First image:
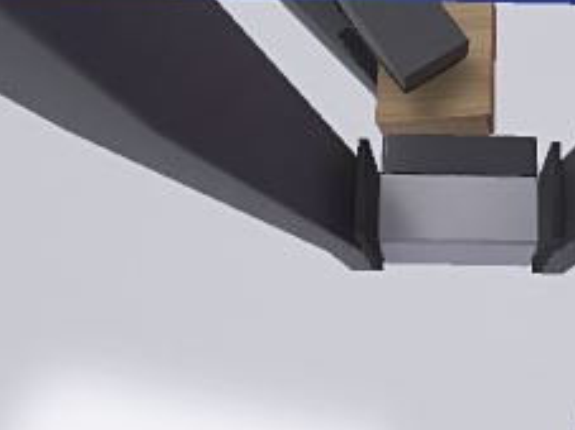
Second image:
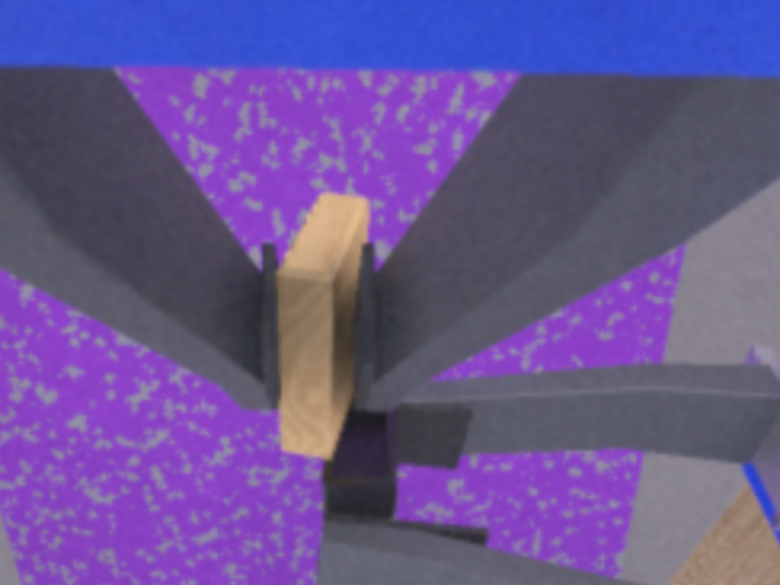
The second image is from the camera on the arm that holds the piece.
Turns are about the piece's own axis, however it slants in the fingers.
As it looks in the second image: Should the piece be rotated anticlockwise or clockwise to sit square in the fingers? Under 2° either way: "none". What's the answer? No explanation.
Anticlockwise
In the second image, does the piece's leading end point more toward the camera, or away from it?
Away
